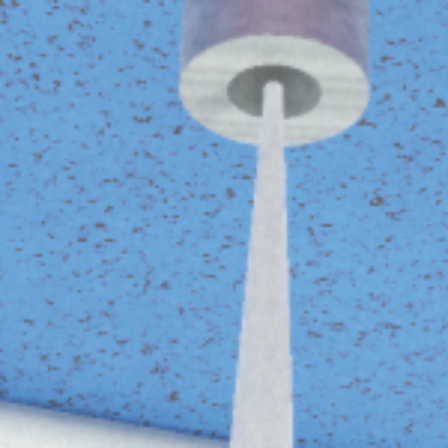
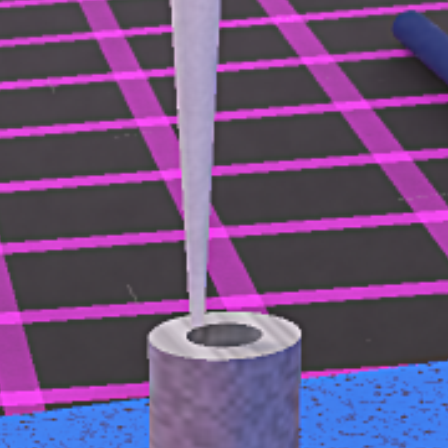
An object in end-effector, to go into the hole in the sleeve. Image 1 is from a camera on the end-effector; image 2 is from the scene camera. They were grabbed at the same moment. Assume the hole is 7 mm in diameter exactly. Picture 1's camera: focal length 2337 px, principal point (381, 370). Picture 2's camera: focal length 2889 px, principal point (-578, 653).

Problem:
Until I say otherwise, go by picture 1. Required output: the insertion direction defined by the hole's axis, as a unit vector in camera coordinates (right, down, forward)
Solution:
[0.00, -0.88, 0.48]

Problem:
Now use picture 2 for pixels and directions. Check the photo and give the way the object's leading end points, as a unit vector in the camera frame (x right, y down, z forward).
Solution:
[0.12, 0.90, 0.42]

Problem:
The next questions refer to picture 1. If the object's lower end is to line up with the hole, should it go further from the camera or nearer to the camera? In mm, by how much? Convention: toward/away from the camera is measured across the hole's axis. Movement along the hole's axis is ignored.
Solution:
further, 2.7 mm

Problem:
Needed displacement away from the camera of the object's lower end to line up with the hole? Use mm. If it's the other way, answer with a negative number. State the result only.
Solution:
2.7

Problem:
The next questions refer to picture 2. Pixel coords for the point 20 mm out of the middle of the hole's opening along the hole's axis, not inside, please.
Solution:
(225, 130)

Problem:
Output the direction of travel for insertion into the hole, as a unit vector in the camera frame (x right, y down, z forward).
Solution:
[0.11, 0.90, 0.41]

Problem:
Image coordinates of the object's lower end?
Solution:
(197, 324)

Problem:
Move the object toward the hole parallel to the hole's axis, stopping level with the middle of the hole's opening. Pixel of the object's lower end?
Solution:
(197, 339)

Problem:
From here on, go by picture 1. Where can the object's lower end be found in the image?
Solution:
(273, 87)

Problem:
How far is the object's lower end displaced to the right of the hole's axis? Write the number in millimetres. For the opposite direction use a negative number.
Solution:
-0.1

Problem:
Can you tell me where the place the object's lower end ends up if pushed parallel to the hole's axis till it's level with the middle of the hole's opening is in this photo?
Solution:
(274, 71)

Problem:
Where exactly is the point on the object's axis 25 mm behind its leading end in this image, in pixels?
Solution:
(263, 389)

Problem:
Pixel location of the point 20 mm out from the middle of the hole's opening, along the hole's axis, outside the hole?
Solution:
(268, 327)

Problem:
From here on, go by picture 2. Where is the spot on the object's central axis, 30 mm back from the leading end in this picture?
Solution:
(195, 12)

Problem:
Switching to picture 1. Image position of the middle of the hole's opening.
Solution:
(274, 92)

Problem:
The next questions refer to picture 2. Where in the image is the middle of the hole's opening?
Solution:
(224, 335)

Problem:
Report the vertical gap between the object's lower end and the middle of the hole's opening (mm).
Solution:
1.5 mm
